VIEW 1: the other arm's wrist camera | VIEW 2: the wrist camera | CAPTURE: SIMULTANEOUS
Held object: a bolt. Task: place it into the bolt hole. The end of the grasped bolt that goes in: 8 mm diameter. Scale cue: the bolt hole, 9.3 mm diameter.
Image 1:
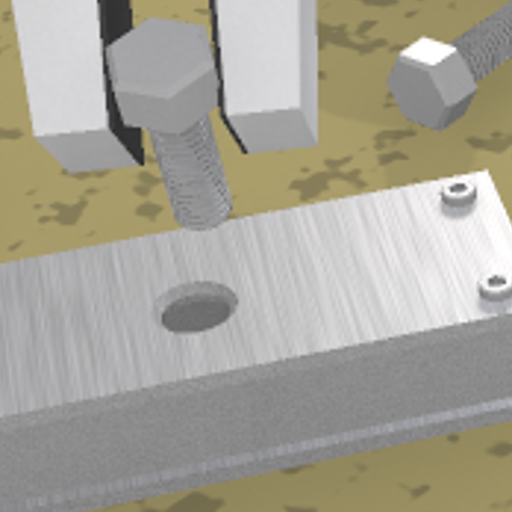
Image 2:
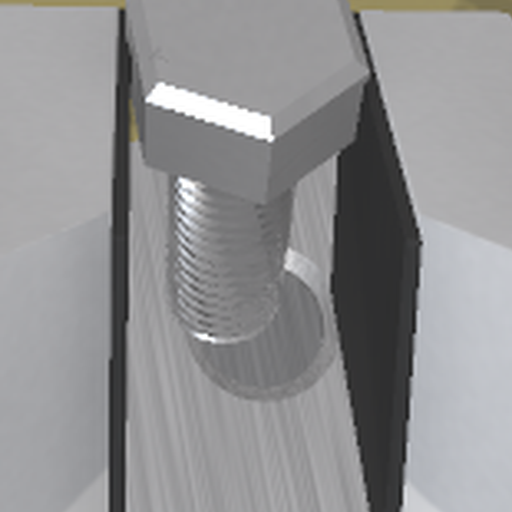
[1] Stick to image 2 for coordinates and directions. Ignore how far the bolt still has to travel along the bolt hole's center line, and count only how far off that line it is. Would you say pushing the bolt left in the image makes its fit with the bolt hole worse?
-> Yes
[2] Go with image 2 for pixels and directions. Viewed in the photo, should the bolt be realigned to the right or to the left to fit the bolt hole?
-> Right
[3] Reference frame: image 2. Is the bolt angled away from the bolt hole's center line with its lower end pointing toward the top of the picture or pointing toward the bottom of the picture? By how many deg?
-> 16° down
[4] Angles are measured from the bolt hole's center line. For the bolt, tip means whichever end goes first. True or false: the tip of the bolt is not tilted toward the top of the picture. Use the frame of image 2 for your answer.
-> True
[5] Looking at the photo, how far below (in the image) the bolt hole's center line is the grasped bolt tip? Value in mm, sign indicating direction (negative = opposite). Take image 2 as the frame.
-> 1.4
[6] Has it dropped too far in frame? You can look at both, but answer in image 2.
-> Yes
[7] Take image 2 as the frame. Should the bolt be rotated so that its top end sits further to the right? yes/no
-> no
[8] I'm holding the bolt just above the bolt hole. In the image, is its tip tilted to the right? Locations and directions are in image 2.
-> No
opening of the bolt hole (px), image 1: (194, 306)
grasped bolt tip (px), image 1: (203, 209)
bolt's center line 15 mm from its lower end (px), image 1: (181, 132)
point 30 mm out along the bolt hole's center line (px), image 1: (157, 116)
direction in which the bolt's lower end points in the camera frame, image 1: [0.04, 0.60, 0.80]
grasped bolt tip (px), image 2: (222, 293)
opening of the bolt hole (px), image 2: (263, 321)
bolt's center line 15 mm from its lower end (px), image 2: (233, 170)
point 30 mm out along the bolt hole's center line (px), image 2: (285, 208)
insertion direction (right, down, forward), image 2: [0.02, 0.46, 0.89]
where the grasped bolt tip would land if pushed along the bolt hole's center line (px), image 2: (217, 340)
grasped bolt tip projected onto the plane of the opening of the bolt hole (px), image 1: (220, 298)
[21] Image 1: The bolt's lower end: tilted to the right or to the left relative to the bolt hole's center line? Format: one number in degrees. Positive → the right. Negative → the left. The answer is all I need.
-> 4
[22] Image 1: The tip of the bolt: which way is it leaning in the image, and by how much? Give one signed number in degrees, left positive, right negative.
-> -4°
